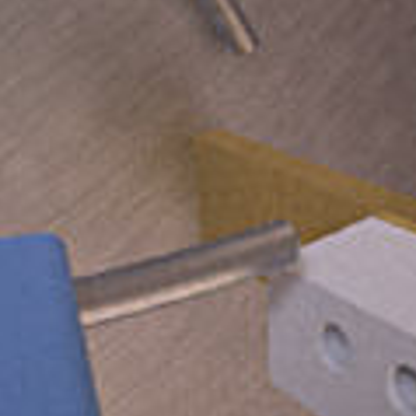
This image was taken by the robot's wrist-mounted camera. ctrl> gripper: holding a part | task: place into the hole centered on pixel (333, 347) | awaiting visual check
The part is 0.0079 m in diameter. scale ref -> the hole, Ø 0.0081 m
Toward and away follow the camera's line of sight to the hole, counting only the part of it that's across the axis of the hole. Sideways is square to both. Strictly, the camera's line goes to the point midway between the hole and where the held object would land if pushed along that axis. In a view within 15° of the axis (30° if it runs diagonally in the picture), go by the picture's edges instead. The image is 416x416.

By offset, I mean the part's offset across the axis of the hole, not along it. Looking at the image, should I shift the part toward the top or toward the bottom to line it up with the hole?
Shift it toward the bottom of the image.

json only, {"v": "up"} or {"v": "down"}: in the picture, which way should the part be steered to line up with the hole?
{"v": "down"}

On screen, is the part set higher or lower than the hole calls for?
higher

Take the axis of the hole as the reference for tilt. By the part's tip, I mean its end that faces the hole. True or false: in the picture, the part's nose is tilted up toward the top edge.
False

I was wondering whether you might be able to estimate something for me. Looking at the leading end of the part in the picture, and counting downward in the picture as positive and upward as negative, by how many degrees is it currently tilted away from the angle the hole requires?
+4°

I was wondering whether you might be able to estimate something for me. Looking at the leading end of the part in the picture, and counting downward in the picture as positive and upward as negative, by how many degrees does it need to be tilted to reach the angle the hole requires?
-4°

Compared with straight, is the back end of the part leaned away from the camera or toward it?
Away from the camera

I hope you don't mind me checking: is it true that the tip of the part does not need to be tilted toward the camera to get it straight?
Yes

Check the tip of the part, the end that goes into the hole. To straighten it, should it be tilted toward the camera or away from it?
Away from it
